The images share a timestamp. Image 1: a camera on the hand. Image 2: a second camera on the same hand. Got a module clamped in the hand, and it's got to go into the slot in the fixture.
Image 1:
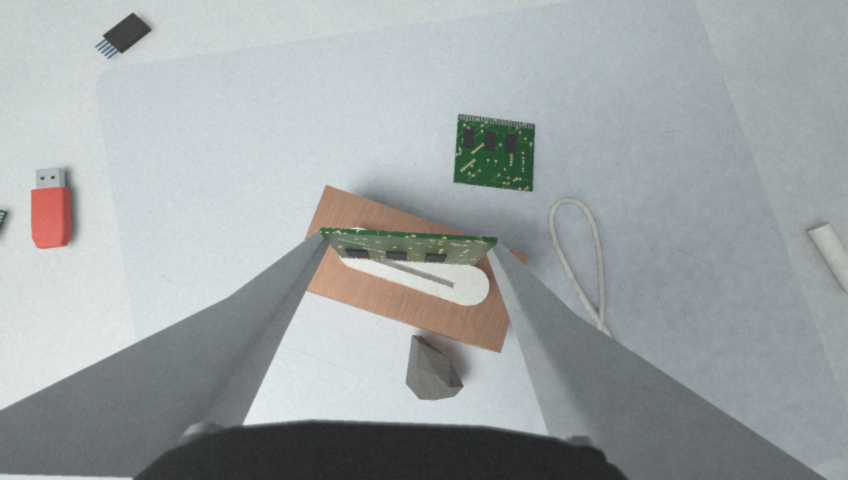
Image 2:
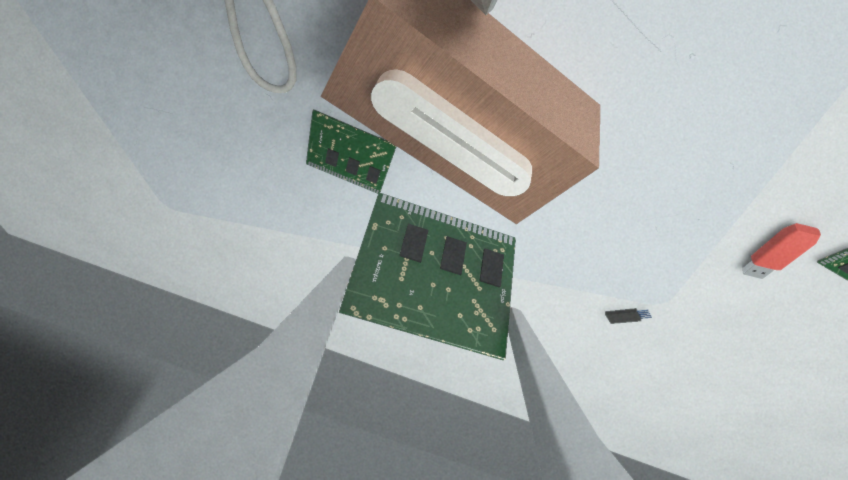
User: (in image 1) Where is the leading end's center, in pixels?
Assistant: [408, 260]
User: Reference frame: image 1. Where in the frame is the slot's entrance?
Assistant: [402, 267]
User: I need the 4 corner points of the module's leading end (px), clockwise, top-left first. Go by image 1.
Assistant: [343, 254], [471, 261], [471, 265], [343, 258]
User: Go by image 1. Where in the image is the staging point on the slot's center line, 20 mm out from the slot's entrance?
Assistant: [406, 261]
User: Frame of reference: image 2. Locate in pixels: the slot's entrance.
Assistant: [466, 146]
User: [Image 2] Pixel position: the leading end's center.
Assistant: [448, 216]
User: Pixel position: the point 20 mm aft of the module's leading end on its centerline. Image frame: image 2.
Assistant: [439, 261]
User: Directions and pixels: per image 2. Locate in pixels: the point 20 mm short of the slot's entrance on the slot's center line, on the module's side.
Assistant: [456, 179]
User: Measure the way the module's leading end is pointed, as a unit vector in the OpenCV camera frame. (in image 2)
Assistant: [0.17, -0.80, 0.57]
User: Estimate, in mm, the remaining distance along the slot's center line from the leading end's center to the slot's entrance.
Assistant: 41 mm
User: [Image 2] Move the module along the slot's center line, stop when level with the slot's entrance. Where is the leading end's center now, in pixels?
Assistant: [469, 143]
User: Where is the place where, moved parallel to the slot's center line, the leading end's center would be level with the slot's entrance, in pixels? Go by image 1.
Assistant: [401, 271]
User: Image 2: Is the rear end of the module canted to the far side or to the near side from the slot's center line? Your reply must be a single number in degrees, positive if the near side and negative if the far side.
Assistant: -1
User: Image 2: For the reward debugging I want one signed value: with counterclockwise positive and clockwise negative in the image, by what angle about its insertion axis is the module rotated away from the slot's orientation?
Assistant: 15°
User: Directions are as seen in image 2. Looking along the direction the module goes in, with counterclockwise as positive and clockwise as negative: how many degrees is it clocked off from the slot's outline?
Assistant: 15°
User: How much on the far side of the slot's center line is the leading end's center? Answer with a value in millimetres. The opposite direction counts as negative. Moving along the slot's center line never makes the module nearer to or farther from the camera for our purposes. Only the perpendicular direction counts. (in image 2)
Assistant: -2
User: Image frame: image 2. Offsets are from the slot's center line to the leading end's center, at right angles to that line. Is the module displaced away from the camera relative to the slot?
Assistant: No
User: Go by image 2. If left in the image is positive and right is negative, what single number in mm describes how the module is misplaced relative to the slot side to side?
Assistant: -1 mm
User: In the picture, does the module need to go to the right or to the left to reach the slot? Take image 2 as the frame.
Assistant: It needs to go to the left.
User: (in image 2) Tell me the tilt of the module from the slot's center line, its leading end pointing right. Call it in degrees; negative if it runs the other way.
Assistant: -4
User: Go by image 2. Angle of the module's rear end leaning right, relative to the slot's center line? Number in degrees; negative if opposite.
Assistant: +4
